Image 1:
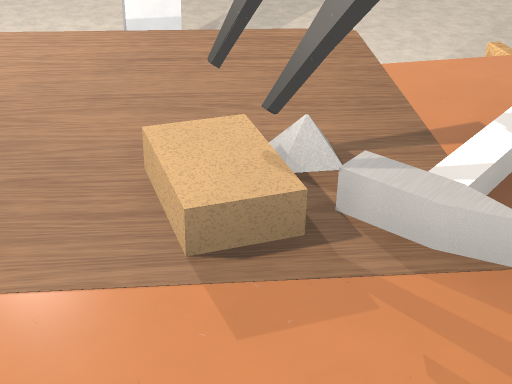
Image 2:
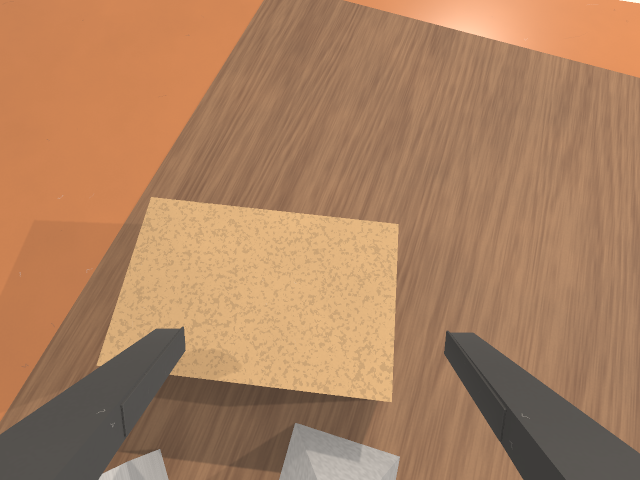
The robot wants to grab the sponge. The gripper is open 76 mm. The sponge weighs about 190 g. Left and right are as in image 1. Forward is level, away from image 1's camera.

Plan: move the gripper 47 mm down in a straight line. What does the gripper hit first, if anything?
The sponge
